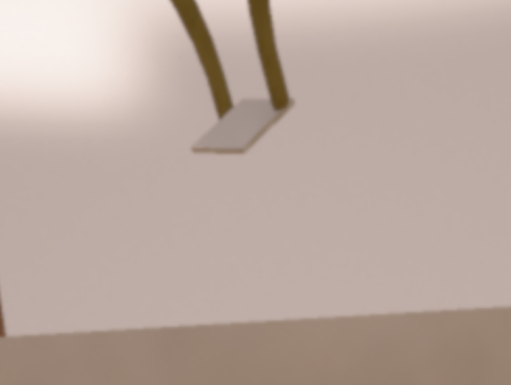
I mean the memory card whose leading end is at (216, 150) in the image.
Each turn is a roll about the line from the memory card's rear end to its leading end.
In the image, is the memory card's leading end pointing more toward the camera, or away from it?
toward

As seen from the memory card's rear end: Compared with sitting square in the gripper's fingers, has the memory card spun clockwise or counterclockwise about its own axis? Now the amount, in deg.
15° counterclockwise

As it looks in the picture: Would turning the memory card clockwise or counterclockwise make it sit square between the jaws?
counterclockwise
